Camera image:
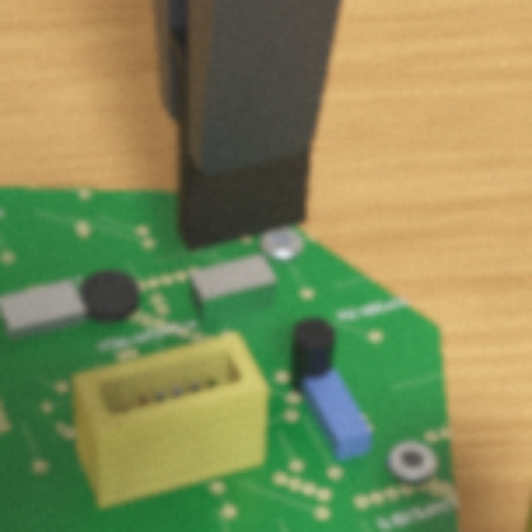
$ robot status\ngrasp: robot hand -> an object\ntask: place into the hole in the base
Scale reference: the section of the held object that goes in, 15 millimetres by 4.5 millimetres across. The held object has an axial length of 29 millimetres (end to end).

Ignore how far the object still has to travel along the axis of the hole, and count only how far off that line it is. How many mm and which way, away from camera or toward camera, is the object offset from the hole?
24 mm away from the camera.
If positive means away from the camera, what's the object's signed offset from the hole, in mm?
+24 mm
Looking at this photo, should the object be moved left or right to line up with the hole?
It should be moved left.
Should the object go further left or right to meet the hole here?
left
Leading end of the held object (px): [241, 228]
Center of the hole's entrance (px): [169, 382]
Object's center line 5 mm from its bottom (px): [242, 196]
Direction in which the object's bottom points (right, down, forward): [0.05, 0.70, 0.71]
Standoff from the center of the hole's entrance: 1 mm
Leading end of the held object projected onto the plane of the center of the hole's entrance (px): [241, 232]
